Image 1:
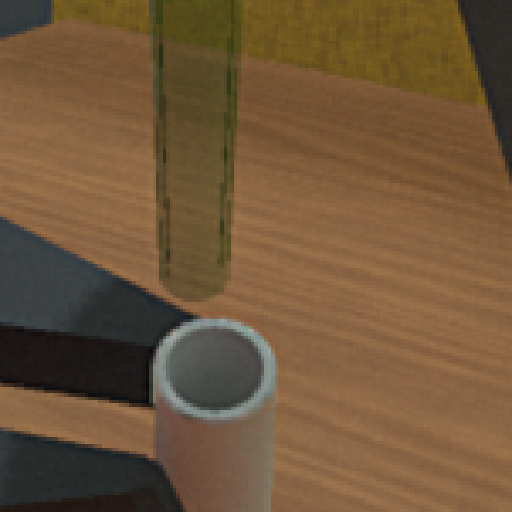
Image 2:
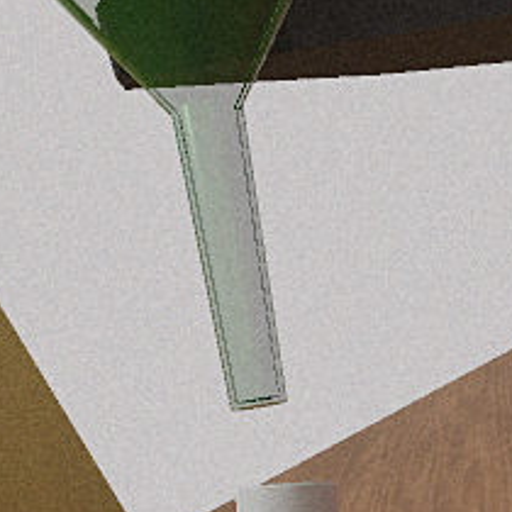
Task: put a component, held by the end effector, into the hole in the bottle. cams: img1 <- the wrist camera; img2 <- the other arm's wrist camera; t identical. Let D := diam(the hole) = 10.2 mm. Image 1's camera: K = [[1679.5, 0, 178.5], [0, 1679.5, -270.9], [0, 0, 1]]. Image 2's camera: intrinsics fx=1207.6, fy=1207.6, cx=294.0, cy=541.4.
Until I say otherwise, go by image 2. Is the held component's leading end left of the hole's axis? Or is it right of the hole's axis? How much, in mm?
Left, 2.5 mm
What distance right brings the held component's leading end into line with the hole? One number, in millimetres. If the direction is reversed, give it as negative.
2.5
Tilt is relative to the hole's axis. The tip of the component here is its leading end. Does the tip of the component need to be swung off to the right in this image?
No.
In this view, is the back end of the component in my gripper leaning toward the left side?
Yes
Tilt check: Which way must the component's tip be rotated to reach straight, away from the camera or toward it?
The tip must be rotated 2° toward the camera.
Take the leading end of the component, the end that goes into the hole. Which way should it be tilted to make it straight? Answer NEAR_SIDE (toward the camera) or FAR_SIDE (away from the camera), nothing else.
NEAR_SIDE
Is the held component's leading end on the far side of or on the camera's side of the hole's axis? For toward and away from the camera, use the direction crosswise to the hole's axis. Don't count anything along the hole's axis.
Camera's side
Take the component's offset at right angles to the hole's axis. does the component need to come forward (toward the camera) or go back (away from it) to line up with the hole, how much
back, 3.3 mm
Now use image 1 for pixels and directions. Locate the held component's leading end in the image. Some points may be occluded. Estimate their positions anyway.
(194, 276)
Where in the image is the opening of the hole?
(214, 367)
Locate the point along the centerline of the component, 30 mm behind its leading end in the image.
(195, 35)
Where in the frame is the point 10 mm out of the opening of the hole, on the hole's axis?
(215, 303)
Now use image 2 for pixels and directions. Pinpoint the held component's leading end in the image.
(259, 406)
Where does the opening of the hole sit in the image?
(285, 484)
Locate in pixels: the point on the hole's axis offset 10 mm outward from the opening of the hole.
(279, 405)
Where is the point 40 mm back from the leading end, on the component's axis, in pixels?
(202, 79)
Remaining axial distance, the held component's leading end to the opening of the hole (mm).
9.8 mm
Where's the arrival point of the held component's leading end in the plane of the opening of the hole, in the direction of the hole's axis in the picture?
(265, 485)
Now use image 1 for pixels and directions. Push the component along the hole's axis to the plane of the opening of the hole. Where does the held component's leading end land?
(194, 338)
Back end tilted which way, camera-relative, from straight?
Away from the camera.
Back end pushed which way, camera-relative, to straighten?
Toward the camera.
